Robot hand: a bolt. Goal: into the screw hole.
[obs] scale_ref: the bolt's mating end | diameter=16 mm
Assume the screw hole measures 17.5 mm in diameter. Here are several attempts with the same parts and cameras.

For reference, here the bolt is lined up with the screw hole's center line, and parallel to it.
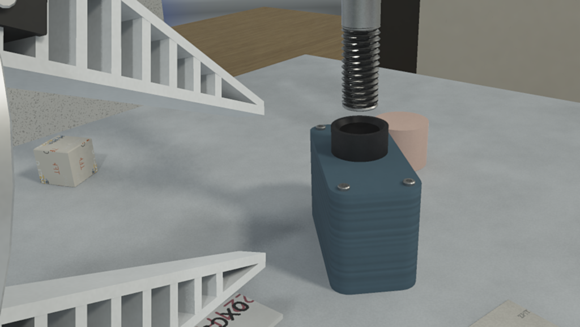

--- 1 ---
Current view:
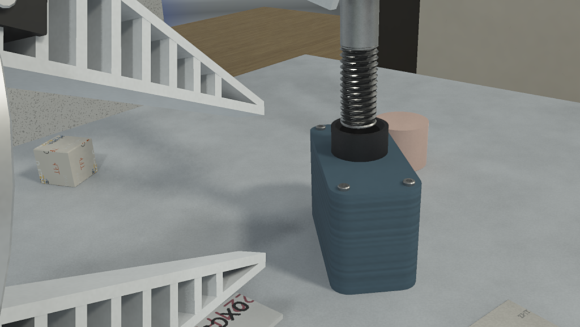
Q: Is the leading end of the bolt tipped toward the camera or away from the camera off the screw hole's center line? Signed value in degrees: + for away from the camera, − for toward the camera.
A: 0.0
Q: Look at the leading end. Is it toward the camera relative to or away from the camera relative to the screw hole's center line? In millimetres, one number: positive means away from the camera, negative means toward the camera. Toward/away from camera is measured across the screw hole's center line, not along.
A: 0
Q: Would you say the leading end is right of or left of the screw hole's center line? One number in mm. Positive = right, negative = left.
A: -1
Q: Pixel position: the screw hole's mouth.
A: [359, 125]

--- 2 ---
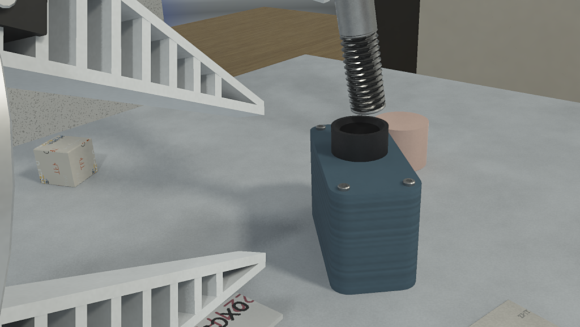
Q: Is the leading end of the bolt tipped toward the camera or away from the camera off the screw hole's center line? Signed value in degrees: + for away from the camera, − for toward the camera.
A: 3.5
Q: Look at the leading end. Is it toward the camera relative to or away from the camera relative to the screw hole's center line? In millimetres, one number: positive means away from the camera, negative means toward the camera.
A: 4
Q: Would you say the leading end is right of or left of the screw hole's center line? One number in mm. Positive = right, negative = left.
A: 4
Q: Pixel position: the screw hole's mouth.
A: [359, 125]

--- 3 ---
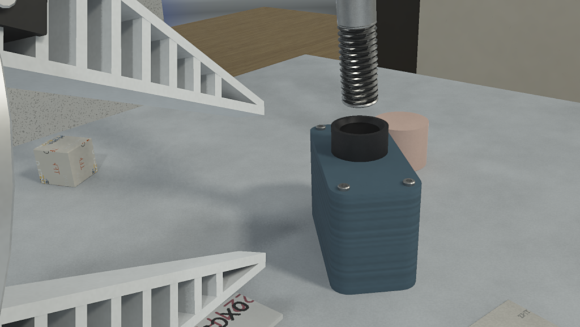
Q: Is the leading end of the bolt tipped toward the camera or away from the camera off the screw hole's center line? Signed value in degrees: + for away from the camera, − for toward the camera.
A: 5.8
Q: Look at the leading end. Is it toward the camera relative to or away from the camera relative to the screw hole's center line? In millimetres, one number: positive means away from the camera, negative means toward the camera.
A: 0
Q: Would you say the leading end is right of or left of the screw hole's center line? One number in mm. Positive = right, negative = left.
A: 0
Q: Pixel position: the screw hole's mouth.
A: [359, 125]
